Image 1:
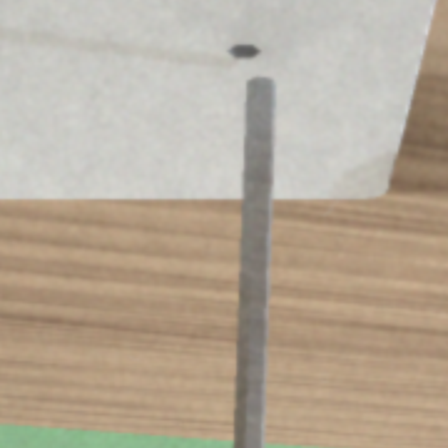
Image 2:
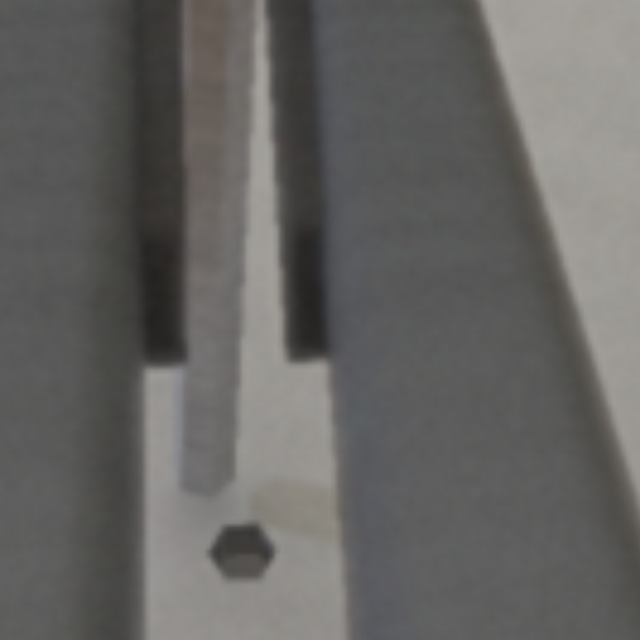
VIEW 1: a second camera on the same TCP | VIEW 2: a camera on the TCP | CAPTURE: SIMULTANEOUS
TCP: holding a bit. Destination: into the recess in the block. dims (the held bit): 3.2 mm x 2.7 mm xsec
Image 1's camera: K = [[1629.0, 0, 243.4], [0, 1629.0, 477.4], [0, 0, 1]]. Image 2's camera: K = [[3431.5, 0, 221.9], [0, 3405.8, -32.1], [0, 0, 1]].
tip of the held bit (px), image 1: [261, 82]
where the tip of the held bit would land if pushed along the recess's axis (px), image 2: [204, 486]
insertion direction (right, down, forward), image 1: [0.00, -0.99, 0.17]

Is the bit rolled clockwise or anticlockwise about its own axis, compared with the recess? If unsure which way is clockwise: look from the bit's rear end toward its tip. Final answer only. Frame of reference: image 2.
clockwise

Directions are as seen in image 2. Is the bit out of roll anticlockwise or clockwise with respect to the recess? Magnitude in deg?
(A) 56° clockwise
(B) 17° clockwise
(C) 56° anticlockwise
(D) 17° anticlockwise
B
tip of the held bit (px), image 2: [204, 472]
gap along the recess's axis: 1.6 mm

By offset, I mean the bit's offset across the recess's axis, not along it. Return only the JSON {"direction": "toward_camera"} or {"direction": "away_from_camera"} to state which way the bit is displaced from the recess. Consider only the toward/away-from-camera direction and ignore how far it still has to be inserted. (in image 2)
{"direction": "away_from_camera"}

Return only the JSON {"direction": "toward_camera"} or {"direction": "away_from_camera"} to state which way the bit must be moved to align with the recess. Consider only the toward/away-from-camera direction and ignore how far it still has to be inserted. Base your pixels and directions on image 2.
{"direction": "toward_camera"}
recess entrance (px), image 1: [244, 51]
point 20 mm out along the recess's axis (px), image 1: [244, 245]
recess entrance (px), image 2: [242, 552]
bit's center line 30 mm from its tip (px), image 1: [251, 369]

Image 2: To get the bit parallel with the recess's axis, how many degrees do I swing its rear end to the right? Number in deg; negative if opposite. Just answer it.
-2
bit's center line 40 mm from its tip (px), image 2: [215, 68]

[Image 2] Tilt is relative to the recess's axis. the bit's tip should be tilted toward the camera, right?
yes
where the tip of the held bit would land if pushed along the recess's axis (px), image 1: [261, 66]

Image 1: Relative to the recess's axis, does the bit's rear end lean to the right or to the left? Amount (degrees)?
left, 2°

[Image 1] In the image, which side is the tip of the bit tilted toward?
Right
